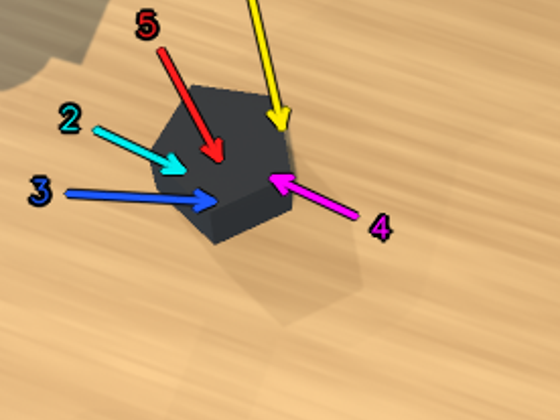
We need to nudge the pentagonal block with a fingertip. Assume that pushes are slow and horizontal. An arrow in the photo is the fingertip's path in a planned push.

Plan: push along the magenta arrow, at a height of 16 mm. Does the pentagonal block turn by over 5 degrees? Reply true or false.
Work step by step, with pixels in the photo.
The push goes from [355, 216] to [273, 177].
In the photo, it goes mostly left.
The center of mass is at [226, 162]. Projected to the push's height, it's at [225, 154].
The push's line passes through the center of mass.
Pushing left, through the center of mass, slides it with almost no turn.
Answer: false
